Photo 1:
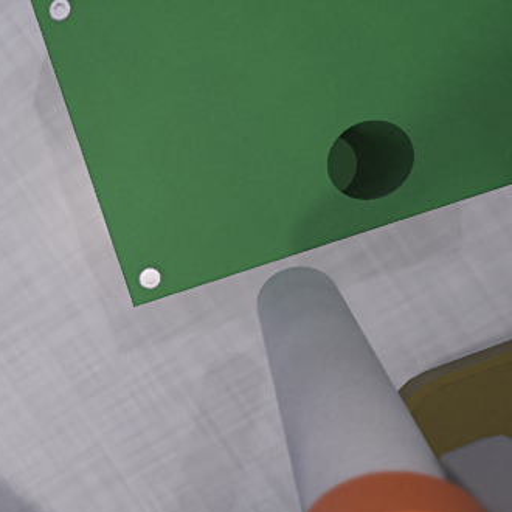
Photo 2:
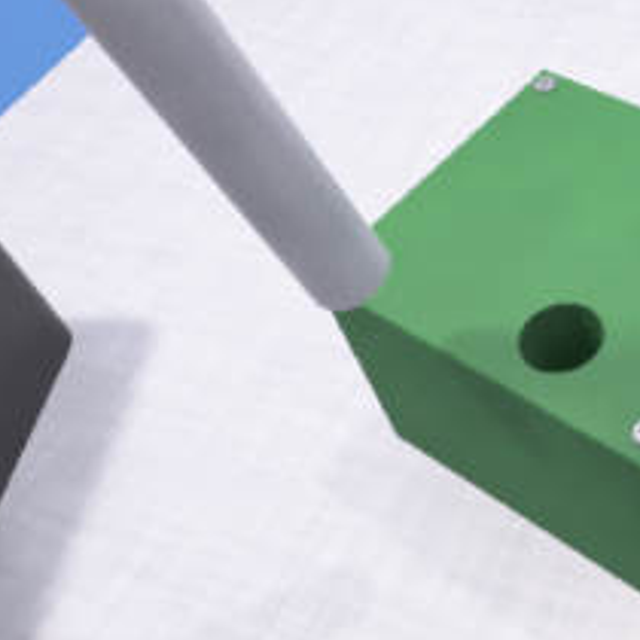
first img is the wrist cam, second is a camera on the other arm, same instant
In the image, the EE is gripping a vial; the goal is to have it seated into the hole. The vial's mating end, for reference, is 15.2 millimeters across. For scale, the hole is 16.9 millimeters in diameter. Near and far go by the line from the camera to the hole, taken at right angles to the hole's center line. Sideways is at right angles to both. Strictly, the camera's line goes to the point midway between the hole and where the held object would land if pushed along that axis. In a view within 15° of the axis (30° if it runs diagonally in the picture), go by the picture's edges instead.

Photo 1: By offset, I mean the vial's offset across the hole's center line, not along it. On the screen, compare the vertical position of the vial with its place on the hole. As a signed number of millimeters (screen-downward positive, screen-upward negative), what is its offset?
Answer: +28.6 mm
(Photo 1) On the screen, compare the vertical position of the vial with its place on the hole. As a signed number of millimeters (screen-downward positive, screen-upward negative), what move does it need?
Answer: -28.6 mm
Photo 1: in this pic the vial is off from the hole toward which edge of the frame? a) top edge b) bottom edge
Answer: b
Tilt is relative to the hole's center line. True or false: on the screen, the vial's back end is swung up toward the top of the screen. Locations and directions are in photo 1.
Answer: False
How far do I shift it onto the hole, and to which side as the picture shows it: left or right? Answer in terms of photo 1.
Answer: 16.1 mm to the right
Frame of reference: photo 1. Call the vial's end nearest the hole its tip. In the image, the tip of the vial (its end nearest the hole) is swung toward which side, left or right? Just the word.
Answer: right
